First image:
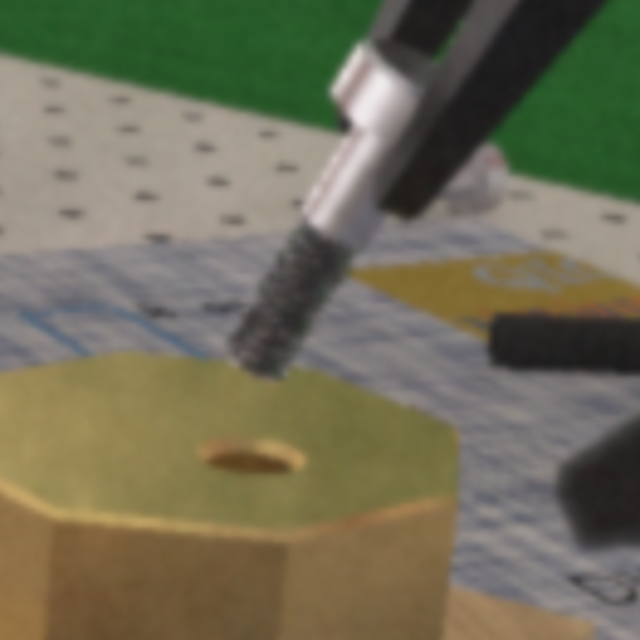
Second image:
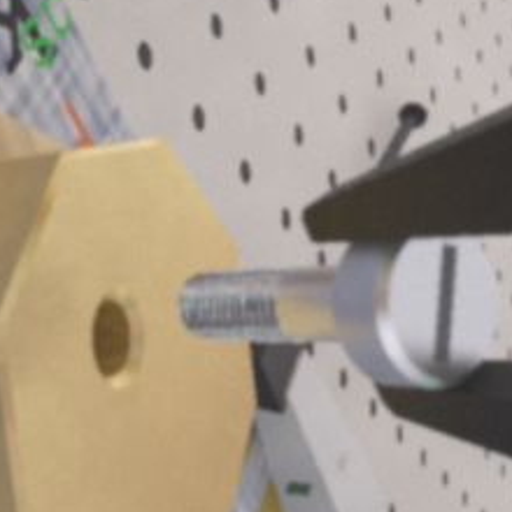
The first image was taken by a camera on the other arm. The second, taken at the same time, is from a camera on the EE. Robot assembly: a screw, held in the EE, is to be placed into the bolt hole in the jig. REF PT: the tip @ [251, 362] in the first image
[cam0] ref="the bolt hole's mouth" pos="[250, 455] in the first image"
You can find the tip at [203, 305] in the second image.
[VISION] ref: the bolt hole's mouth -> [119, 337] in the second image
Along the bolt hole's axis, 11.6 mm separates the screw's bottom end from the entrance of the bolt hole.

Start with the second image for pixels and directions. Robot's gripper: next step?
Tilt the screw's tail end 26° to the far side, pivoting on its tip. Shift the screw 3.7 mm toward the bottom of the picture. Then slide it straight in.
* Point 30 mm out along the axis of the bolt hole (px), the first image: [273, 184]
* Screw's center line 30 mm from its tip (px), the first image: [400, 124]
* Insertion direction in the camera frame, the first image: [-0.05, 0.92, 0.40]
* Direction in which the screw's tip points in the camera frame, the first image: [-0.47, 0.75, 0.47]
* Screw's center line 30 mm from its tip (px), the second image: [397, 302]
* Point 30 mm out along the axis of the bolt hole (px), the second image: [359, 335]
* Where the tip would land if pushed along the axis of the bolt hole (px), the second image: [117, 307]
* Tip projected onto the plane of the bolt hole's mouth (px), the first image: [242, 466]
